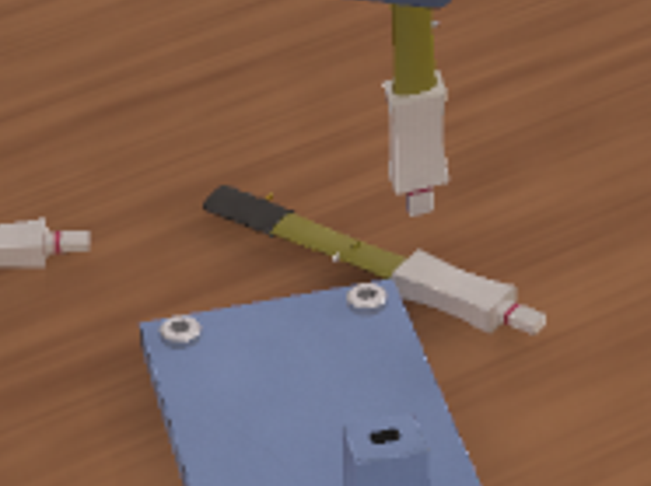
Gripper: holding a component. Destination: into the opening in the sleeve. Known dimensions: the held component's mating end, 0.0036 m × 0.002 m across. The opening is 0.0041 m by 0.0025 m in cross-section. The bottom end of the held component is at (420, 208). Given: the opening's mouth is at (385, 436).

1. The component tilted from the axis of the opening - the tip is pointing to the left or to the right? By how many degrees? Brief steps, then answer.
Tip at (420, 208)
30 mm back along its center line: (414, 63)
If it were straight, that would be at (416, 25)
The difference has a component of 3.3 px to the left
At about 7.41 px/mm, that's 3.3 / 7.41 = 0.4 mm
Its tail end leans asin(0.4 / 30) = 1° that way, so its tip points to the right
=> right, 1°
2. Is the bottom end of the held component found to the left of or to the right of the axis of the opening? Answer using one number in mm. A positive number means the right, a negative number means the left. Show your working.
Tip at (420, 208), opening at (385, 436)
Gap along the axis ≈ 26.9 mm
Pushed straight in, it lands at (423, 365)
Its miss has a component of 40.2 px to the right
Scale that way ≈ 7.1 px/mm
Offset = 40.2 / 7.1 = 5.7 mm
=> 5.7
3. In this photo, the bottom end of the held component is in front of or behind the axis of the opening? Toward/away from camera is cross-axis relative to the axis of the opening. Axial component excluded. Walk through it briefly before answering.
Tip at (420, 208), opening at (385, 436)
Gap along the axis ≈ 26.9 mm
Pushed straight in, it lands at (423, 365)
Its miss has a component of 69.6 px away from the viewer
Scale that way ≈ 4.5 px/mm
Offset = 69.6 / 4.5 = 15.5 mm
=> behind
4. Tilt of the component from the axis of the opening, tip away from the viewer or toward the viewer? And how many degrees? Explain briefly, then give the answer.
Tip at (420, 208)
30 mm back along its center line: (414, 63)
If it were straight, that would be at (416, 25)
The difference has a component of 31.5 px toward the viewer
At about 3.99 px/mm, that's 31.5 / 3.99 = 7.9 mm
Its tail end leans asin(7.9 / 30) = 15° that way, so its tip points away from the viewer
=> away, 15°
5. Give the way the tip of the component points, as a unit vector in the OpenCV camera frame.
[0.02, 0.77, 0.64]
